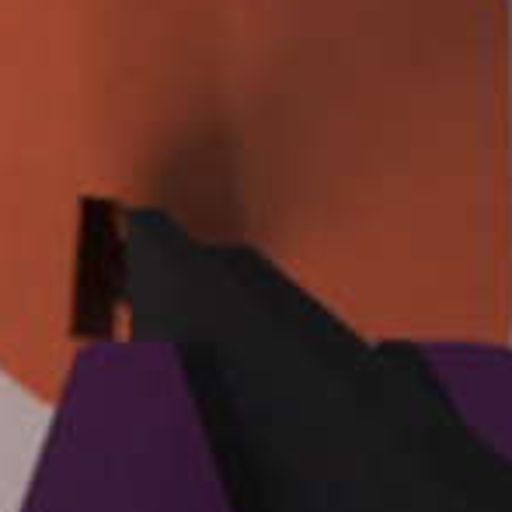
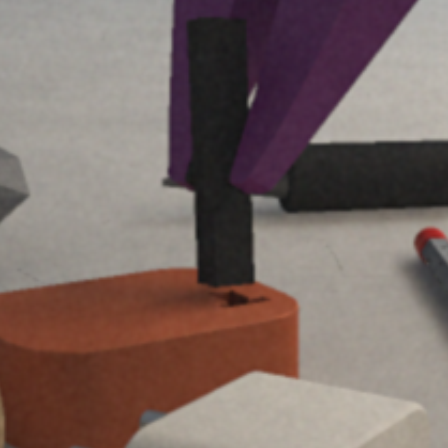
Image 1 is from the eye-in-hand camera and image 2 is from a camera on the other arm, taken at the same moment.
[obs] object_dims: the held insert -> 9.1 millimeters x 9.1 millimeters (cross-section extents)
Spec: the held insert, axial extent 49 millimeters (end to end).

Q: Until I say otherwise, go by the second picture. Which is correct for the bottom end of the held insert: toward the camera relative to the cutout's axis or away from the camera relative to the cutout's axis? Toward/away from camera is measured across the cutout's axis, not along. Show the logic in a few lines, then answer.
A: Tip at (220, 284), cutout at (233, 297)
Gap along the axis ≈ 1.9 mm
Pushed straight in, it lands at (220, 294)
Its miss has a component of 3.2 px away from the camera
Scale that way ≈ 1.47 px/mm
Offset = 3.2 / 1.47 = 2.2 mm
So: away

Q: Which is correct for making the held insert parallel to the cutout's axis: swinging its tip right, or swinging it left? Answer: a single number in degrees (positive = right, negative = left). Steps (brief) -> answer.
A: Tip at (220, 284)
30 mm back along its center line: (214, 122)
If it were straight, that would be at (219, 124)
The difference has a component of 4.8 px left
At about 5.57 px/mm, that's 4.8 / 5.57 = 0.9 mm
Its rear end leans asin(0.9 / 30) = 2° that way, so its tip points right
So: -2

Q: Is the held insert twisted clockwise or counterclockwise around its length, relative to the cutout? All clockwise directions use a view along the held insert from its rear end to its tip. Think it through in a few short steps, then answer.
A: Across its tip, its midline runs from (201, 286) to (239, 282)
Matched to the cutout, that would run from (199, 286) to (241, 282)
So it's rolled about 7° counterclockwise
So: counterclockwise

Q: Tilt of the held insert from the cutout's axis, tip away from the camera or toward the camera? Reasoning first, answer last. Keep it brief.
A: If it were straight, the held insert would be seen about 74° from end-on
It's seen about 85° from end-on
Its rear end leans 85 - 74 = 11° away from the camera, so its tip points toward the camera
So: toward

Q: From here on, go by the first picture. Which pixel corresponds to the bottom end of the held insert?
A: (190, 275)

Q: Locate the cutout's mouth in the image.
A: (143, 275)

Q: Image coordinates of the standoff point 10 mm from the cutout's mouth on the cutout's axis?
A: (156, 307)

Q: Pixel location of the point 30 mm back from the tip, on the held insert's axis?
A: (383, 481)

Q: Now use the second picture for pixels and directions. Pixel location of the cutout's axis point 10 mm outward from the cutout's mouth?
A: (233, 245)

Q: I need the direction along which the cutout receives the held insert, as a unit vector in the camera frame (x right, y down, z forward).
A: [-0.05, 0.94, 0.34]

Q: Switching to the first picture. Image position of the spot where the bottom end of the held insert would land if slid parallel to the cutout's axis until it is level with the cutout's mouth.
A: (187, 269)
